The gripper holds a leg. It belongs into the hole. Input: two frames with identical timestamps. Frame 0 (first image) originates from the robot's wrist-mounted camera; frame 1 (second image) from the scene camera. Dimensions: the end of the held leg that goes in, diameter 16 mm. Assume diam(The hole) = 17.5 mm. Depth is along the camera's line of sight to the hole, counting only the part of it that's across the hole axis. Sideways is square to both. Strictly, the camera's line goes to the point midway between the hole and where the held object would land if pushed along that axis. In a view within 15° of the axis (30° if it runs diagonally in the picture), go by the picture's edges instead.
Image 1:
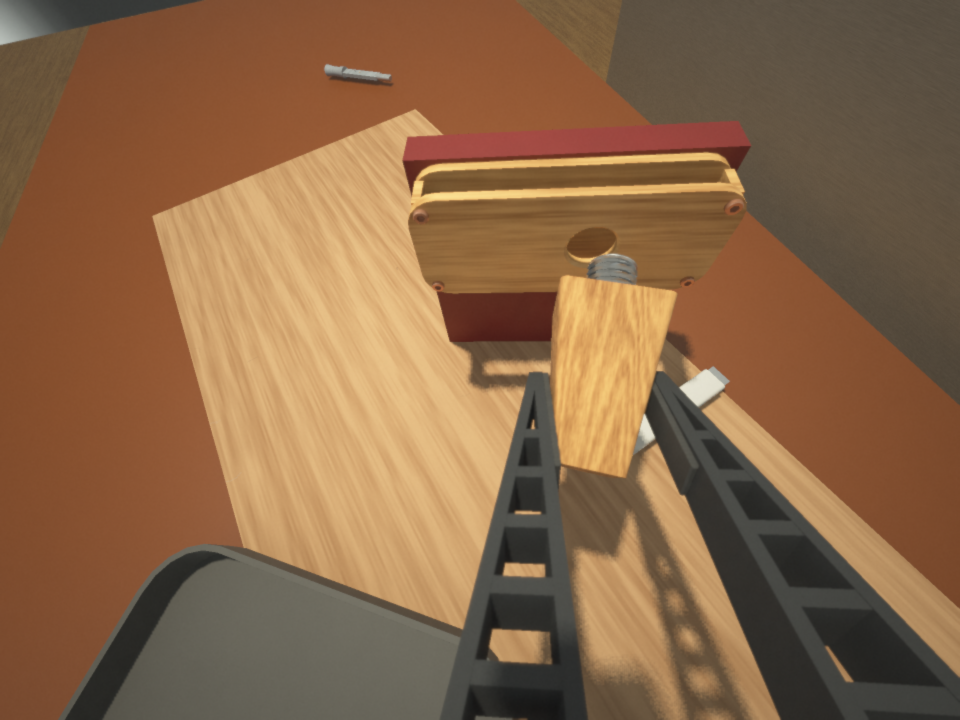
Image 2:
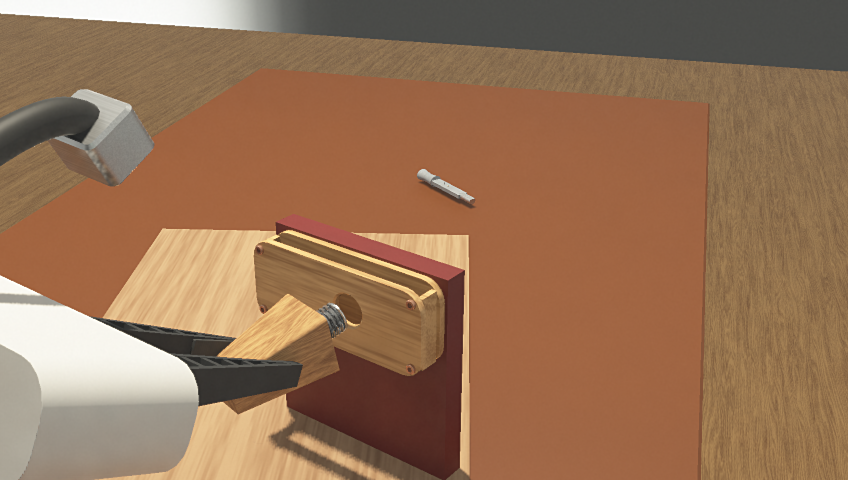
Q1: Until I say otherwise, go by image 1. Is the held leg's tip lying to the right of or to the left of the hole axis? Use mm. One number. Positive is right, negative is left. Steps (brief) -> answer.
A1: Tip at (612, 266), hole at (591, 248)
Gap along the axis ≈ 12.2 mm
Pushed straight in, it lands at (607, 239)
Its miss has a component of 17.4 px right
Scale that way ≈ 3.05 px/mm
Offset = 17.4 / 3.05 = 5.7 mm
So: +5.7
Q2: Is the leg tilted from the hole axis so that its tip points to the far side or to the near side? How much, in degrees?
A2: near side, 8 deg
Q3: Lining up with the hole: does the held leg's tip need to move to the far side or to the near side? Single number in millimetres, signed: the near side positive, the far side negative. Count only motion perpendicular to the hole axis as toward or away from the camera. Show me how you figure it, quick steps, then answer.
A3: Image 1: tip at (612, 266), hole at (591, 248)
Image 2: tip at (337, 316), hole at (347, 310)
Let g be the gap along the axis, d the offset away from image 1's camera, and s the offset to the right in image 1
s ≈ 5.7 mm
In image 1 it looks 7.1 mm out along the axis: 0.72 g + 0.69 d - 0.02 s = 7.1
In image 2 it looks -0.1 mm across the axis (down is positive): 0.93 d + 0.36 s = -0.1
Solving: g = 12.2 mm, d = -2.3 mm
So: -2.3
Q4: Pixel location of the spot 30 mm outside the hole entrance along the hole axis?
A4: (602, 318)
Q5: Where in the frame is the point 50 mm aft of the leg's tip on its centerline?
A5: (590, 414)
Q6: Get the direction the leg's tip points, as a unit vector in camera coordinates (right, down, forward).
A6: [0.22, -0.94, 0.26]
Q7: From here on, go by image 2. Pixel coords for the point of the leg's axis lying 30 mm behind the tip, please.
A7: (287, 348)
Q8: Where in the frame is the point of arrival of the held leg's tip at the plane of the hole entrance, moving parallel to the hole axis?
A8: (354, 306)
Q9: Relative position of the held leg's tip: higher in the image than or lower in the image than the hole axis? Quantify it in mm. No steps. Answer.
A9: higher, 0.1 mm
